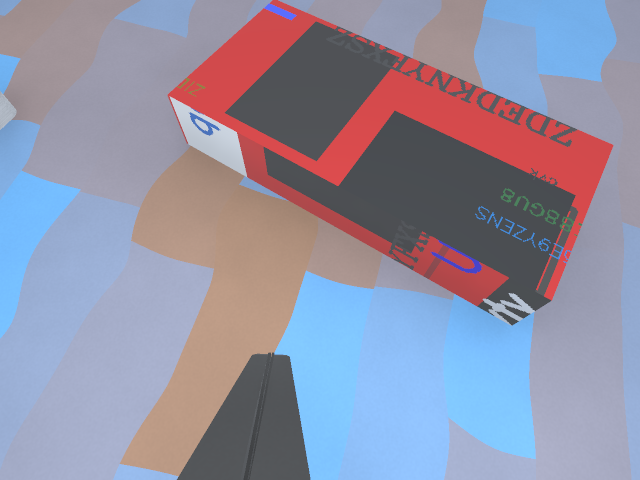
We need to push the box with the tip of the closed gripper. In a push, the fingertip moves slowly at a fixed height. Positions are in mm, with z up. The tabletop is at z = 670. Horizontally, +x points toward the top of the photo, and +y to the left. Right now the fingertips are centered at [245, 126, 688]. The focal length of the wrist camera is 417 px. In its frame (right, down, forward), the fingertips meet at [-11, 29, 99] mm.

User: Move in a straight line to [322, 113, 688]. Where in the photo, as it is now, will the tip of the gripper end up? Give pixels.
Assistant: [322, 117]

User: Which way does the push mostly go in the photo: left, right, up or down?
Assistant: up

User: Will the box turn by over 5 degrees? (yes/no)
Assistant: yes
